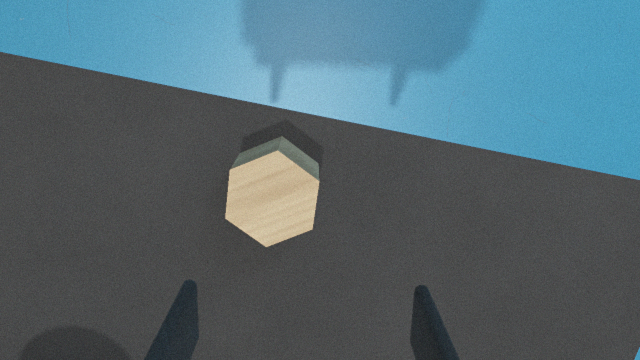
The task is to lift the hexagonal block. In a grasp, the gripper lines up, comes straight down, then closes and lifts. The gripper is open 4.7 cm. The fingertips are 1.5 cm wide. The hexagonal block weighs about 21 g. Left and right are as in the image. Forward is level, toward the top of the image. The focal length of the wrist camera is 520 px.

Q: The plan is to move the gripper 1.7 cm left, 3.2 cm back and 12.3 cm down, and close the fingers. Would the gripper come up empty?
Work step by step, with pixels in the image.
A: Open fingertips: (221, 234) and (322, 237)
Their height above the table: 0.9 cm
Way in: clear.
The fingers overlap it by 2.1 cm from their tips.
They only catch its edge, so the first finger pushes it aside.
Answer: Yes

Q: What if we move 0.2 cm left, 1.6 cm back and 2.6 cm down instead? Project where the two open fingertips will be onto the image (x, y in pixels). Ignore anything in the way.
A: (214, 312) and (383, 316)

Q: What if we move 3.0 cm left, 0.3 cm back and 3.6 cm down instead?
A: (119, 255) and (283, 259)

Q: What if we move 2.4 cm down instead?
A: (217, 263) and (395, 267)

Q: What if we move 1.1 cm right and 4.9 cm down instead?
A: (267, 227) and (417, 231)

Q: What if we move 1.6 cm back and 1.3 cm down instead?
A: (214, 338) and (398, 342)

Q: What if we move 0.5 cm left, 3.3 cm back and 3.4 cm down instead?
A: (212, 349) and (368, 352)

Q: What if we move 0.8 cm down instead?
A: (206, 291) and (405, 296)
